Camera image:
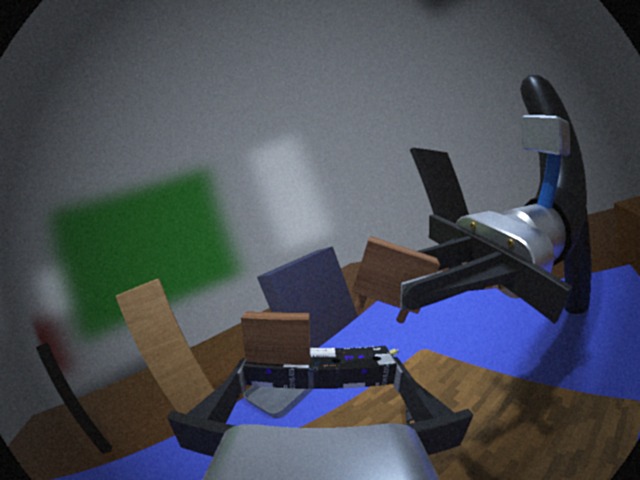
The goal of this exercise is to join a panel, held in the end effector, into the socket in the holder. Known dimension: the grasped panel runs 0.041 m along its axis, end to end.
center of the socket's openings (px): (356, 359)
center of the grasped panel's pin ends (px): (379, 314)
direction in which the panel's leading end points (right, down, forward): [-0.23, 0.92, 0.32]
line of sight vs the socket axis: 58°
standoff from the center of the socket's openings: 30.2 mm
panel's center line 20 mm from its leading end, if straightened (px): (381, 280)
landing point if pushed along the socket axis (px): (375, 359)

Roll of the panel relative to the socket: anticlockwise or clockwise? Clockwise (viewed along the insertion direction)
clockwise

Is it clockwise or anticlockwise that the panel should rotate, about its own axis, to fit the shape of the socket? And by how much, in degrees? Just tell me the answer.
18° anticlockwise

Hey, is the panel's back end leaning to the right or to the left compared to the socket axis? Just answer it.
right

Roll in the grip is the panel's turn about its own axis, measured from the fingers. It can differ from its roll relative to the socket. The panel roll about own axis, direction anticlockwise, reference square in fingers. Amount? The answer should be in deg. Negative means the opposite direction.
-30

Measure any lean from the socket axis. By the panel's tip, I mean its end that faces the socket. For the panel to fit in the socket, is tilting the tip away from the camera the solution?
No
